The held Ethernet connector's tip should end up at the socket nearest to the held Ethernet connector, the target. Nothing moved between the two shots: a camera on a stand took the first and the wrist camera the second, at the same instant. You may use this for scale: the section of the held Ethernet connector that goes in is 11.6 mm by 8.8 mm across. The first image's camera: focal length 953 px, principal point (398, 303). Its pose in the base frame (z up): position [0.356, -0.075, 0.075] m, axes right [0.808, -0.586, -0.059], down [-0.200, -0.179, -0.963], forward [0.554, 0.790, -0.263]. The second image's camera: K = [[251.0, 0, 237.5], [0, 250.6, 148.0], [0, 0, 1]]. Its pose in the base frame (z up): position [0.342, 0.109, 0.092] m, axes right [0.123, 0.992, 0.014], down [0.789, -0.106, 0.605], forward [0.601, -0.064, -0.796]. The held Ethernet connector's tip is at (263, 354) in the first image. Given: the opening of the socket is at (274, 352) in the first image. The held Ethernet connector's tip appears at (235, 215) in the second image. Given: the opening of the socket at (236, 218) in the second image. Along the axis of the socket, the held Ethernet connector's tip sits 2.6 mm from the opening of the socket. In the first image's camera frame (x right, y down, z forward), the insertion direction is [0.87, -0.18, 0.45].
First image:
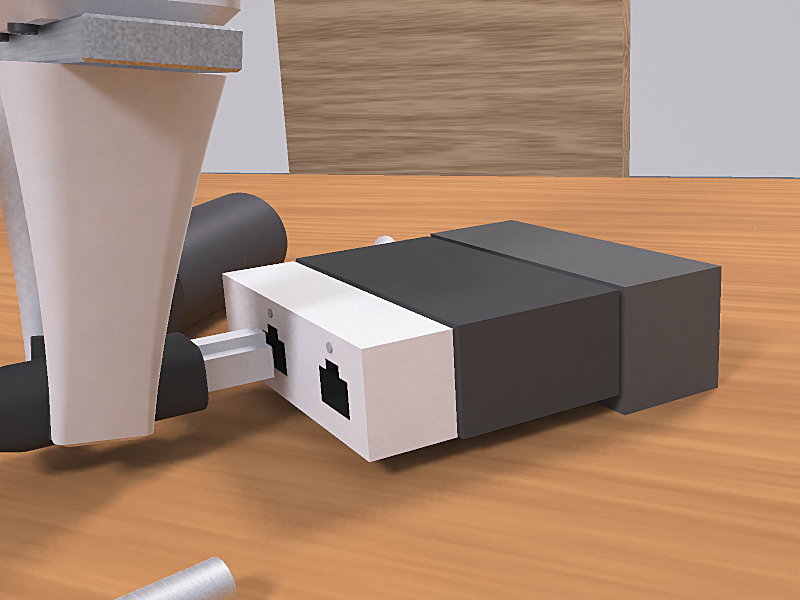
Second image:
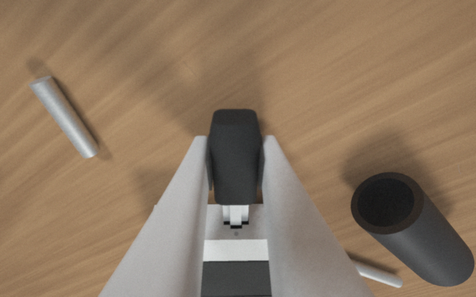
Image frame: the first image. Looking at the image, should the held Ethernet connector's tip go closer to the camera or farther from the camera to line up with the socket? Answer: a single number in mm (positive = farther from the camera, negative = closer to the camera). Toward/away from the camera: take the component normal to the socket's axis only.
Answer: 0.3

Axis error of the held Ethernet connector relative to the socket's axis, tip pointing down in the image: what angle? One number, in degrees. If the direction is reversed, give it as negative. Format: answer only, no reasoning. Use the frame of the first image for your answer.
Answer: 0.0

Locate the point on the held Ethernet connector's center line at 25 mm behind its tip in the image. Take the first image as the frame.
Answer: (144, 380)

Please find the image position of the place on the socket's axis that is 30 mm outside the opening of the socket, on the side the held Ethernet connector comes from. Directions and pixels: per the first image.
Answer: (131, 383)

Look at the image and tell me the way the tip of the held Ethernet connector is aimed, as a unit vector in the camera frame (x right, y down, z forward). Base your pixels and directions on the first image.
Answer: [0.87, -0.18, 0.45]

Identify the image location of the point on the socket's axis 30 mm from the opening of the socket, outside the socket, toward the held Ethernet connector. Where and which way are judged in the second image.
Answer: (235, 173)

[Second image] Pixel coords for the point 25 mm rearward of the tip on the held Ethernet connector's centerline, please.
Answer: (235, 178)

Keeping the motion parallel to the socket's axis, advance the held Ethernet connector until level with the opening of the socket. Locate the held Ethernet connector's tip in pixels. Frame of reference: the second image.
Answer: (235, 218)

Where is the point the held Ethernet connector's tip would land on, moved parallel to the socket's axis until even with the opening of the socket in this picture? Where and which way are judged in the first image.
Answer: (275, 352)
